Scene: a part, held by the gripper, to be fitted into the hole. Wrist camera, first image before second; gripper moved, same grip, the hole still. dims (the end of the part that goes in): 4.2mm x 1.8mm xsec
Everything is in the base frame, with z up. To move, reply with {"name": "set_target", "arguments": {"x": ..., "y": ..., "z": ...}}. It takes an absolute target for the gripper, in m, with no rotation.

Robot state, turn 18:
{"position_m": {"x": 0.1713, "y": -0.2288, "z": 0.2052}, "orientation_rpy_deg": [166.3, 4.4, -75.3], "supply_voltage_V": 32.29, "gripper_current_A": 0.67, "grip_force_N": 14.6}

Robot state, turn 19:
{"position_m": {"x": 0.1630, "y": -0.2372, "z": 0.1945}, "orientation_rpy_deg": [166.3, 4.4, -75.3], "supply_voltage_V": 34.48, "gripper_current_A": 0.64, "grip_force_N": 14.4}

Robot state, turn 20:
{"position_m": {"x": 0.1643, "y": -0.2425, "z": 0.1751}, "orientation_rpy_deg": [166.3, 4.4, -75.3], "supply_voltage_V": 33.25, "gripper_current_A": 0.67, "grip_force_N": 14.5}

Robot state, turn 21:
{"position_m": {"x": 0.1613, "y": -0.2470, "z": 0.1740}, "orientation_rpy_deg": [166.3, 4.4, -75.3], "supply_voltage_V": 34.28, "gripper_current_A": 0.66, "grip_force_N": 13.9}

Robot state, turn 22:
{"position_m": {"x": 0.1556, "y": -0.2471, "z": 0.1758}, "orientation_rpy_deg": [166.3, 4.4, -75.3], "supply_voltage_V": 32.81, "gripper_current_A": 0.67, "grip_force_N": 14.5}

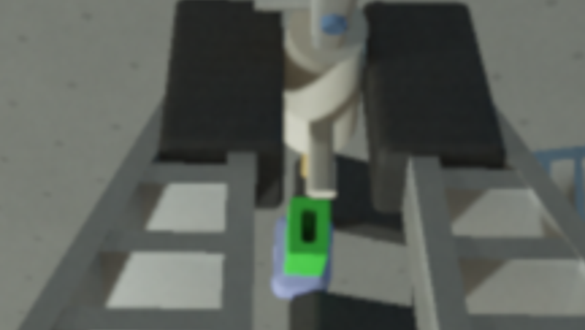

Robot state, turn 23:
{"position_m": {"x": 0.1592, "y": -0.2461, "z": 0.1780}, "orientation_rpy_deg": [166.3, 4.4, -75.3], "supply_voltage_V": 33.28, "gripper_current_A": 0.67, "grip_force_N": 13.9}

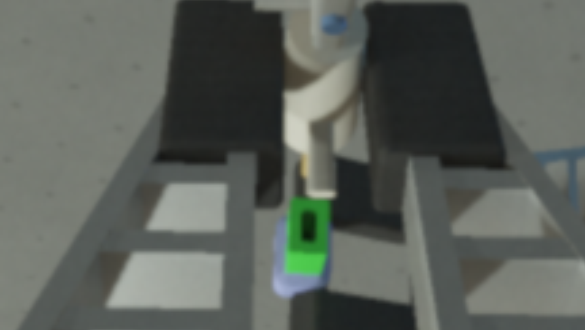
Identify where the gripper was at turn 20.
{"x": 0.1643, "y": -0.2425, "z": 0.1751}
